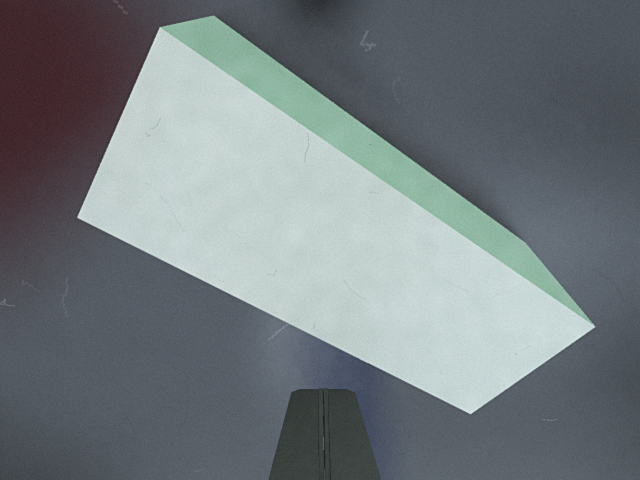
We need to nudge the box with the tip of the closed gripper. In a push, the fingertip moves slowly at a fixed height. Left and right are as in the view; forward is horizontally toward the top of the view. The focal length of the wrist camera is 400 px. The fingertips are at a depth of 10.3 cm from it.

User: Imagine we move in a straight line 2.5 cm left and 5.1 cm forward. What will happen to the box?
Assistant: It slides, and turns clockwise by about 15° (seen from above).

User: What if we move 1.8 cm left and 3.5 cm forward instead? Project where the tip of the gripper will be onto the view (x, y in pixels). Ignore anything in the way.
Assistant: [237, 287]

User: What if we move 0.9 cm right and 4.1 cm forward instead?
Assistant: [366, 263]

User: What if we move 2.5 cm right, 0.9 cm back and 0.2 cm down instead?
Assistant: [416, 409]
